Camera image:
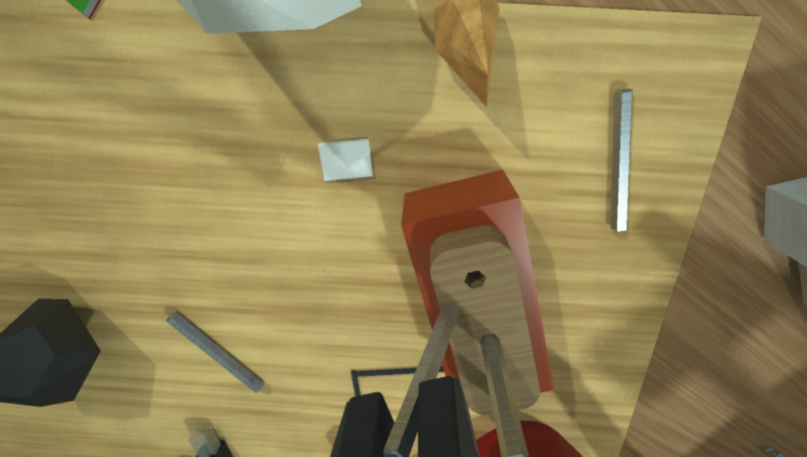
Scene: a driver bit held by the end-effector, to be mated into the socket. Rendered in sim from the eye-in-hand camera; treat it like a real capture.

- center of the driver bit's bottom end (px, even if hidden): (450, 310)
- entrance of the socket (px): (475, 279)
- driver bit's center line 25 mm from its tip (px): (432, 358)
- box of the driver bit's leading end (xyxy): [442, 303, 458, 316]
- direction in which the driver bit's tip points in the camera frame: [0.31, -0.44, 0.85]
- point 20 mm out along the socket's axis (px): (482, 312)
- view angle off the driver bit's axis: 40 deg
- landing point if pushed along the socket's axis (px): (450, 306)
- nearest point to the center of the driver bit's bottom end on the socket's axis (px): (476, 283)
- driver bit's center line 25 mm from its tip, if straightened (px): (455, 356)
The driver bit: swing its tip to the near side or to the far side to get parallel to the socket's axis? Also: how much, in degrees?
1 deg to the far side
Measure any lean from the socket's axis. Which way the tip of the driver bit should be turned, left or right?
It should be turned to the left.
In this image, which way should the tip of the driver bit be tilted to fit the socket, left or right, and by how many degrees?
Left, 17 degrees
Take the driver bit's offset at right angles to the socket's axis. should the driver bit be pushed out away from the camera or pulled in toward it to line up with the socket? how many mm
pulled in toward the camera, 9.6 mm
